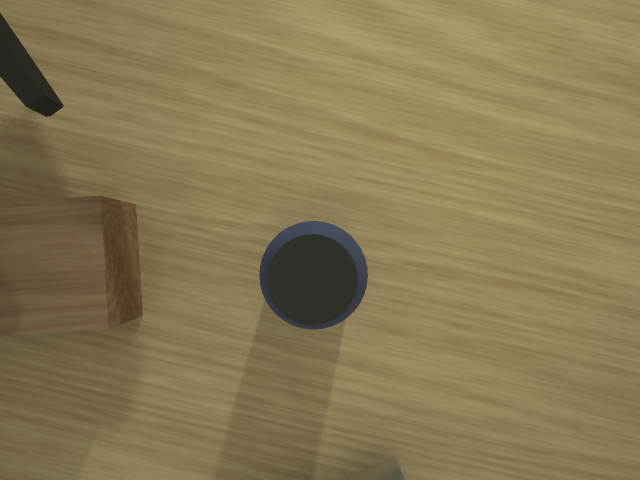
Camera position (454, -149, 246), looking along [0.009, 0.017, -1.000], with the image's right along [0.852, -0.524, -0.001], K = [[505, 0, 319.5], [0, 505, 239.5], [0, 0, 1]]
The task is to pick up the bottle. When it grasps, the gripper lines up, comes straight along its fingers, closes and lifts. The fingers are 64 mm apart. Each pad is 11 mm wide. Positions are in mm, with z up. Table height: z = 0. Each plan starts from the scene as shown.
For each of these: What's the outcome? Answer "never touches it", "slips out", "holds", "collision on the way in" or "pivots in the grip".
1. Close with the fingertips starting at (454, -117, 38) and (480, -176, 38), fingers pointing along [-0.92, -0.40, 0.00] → never touches it
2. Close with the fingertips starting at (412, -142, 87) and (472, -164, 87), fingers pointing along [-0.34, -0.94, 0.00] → holds
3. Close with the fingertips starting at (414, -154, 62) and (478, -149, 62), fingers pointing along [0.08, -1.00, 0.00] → holds
